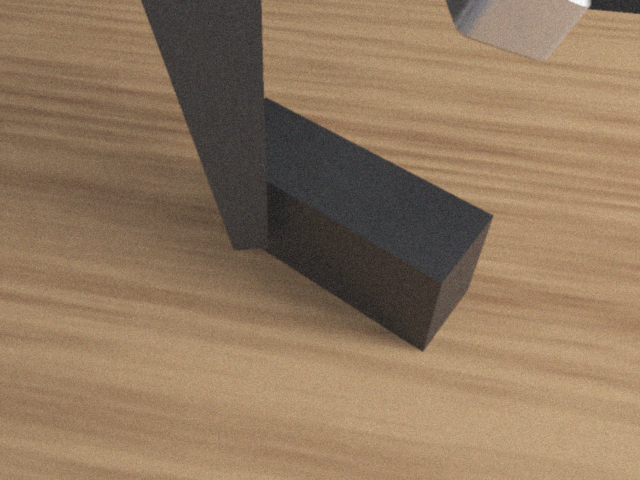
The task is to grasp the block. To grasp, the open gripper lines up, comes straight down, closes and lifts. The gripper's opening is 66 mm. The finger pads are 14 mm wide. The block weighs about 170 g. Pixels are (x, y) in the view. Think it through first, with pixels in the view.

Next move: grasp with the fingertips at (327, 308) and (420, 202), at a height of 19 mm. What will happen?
Way in: clear.
The fingers overlap it by 32 mm from their tips.
Width at the pads: 35 mm
Once gripped, the pads press on it head-on.
Weight: about 170 g
Center of mass: (341, 220), 18 mm horizontally from the middle of where it's gripped
The pads can hold that.
Answer: It's held firmly, and lifts cleanly.
